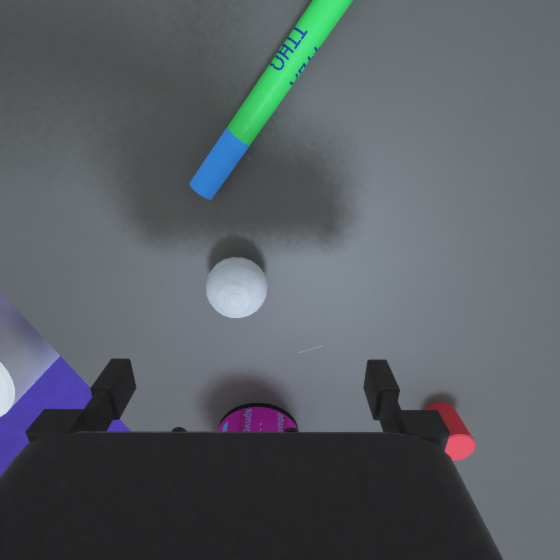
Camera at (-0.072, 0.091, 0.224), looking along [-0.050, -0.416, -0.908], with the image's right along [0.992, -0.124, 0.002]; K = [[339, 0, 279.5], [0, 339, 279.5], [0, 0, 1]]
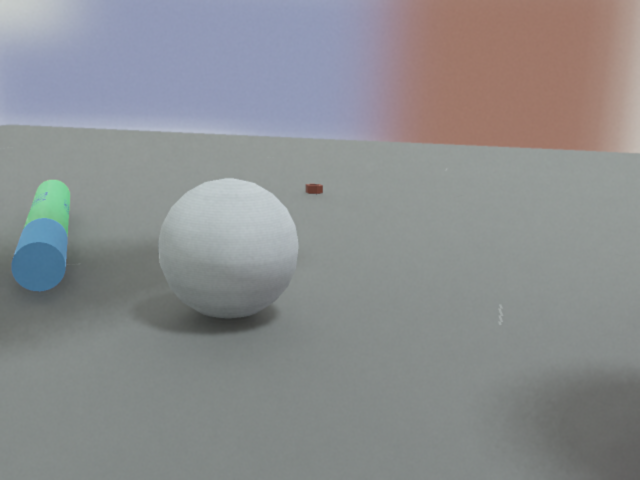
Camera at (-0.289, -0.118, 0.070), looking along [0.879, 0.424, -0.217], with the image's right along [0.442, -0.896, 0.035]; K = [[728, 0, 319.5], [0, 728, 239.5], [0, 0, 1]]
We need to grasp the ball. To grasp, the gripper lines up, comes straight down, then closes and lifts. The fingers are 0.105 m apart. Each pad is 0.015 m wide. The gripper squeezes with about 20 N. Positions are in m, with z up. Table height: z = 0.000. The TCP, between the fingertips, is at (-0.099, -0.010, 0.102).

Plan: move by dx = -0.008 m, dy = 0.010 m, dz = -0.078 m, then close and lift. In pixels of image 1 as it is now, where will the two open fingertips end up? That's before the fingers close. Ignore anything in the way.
(164, 282) and (325, 283)

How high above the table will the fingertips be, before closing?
0.024 m

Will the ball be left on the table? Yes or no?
No

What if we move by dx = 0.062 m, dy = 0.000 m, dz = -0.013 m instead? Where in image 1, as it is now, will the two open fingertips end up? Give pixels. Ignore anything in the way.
(269, 342) and (487, 343)

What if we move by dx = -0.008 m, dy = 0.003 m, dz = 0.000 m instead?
(114, 371) and (346, 371)

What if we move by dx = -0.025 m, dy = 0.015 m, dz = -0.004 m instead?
(73, 346) and (307, 347)

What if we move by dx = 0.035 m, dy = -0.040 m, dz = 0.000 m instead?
(226, 430) and (436, 430)
